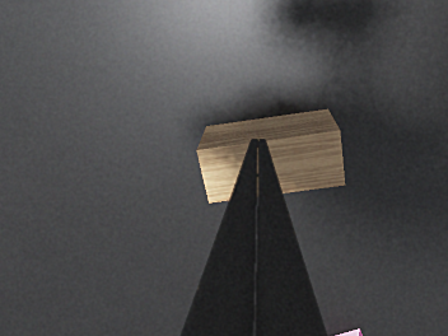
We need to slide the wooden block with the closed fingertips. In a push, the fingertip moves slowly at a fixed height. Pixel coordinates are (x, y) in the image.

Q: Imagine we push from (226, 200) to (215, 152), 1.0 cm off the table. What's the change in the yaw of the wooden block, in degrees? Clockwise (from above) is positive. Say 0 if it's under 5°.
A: 26
